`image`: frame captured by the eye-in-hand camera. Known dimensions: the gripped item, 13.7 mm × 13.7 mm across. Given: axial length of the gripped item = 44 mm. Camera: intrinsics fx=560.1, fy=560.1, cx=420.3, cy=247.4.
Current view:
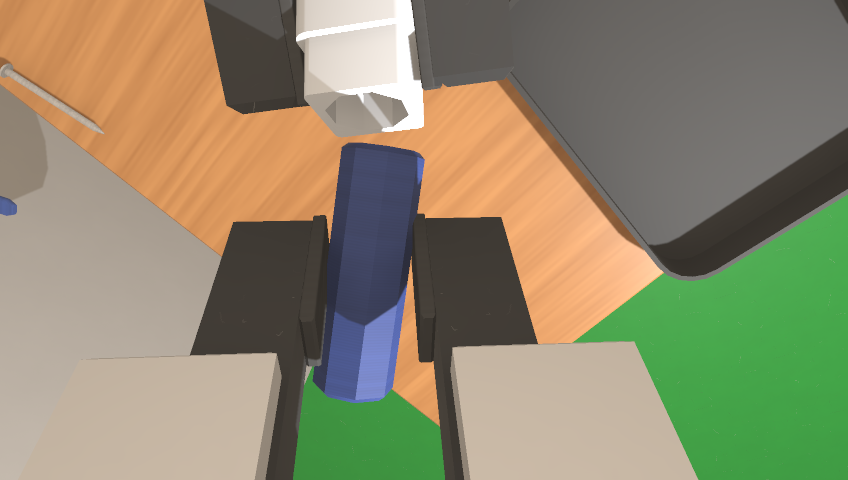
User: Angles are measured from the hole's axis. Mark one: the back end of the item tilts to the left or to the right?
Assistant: left
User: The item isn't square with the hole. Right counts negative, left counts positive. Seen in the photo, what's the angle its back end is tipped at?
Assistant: 9°
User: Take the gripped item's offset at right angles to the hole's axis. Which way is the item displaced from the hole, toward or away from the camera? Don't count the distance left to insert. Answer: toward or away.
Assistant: toward
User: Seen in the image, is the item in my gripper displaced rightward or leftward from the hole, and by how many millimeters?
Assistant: Rightward, 2.9 mm
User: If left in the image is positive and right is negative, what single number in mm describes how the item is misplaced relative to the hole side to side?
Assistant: -2.9 mm
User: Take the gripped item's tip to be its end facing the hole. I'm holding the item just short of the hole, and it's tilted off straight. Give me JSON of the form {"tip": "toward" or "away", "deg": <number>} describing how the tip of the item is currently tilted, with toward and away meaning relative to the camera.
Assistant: {"tip": "toward", "deg": 20}
